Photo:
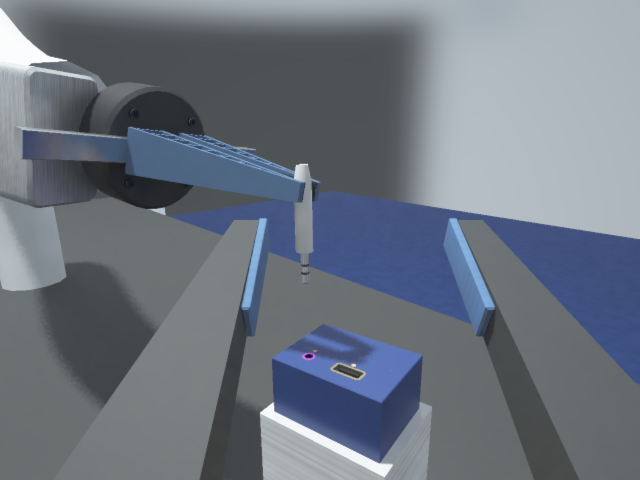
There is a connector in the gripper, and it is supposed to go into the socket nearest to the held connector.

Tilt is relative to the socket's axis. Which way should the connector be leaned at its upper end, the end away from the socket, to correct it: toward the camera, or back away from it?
Toward the camera
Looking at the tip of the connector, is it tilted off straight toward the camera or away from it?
Toward
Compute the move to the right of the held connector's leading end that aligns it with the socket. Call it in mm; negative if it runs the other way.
1.0
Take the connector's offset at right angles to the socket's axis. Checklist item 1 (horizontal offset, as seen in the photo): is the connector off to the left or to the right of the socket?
Left
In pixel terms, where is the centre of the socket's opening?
(308, 356)
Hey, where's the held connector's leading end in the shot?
(305, 283)
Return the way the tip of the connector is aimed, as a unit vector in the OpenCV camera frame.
[0.02, 0.98, 0.21]
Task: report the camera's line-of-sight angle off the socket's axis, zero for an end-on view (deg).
58.8 deg
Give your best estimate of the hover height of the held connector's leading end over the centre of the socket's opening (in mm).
35.8 mm
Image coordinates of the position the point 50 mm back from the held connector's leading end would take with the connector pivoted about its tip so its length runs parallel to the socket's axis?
(303, 165)
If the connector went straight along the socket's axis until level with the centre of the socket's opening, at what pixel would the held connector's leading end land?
(306, 356)
